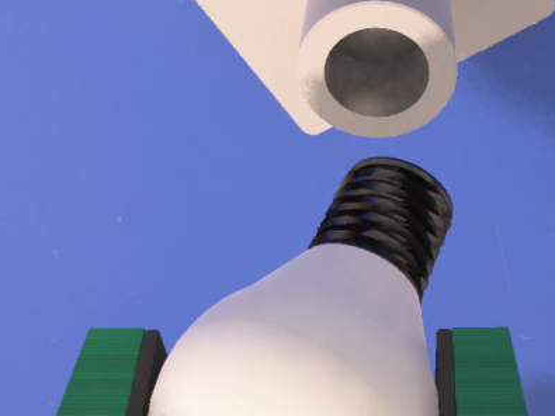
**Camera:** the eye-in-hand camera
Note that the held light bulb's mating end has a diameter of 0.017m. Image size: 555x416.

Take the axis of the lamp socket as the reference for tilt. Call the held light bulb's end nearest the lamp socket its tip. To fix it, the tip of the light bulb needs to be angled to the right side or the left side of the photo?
It needs to be angled to the left side.
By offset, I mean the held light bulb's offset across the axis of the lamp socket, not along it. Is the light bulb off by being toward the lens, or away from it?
Away from the lens, 3.3 mm.
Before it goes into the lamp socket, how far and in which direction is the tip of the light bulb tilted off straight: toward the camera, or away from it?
9° toward the camera
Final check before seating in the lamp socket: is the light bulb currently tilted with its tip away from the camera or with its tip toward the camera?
It is tilted with its tip 9° toward the camera.
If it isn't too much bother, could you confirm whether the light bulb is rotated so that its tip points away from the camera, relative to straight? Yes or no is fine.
No
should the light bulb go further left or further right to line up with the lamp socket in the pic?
further left
